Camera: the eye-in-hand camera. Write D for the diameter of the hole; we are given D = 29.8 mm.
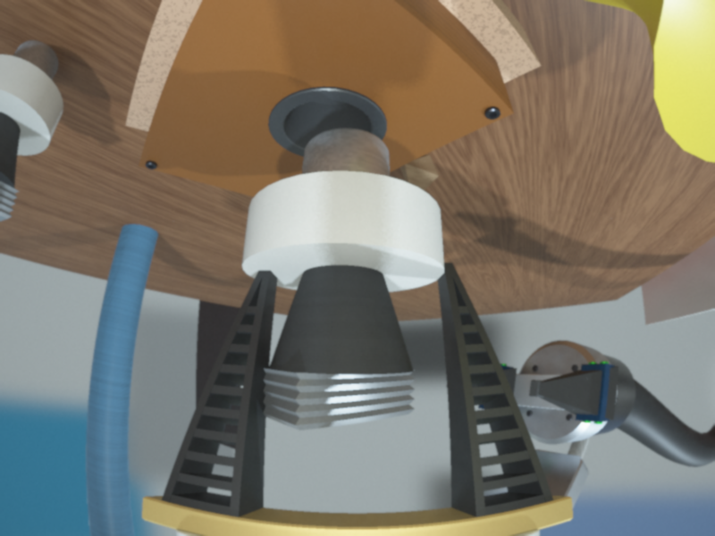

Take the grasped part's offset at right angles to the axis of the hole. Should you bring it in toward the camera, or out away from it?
In toward the camera
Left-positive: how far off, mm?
-6.7 mm
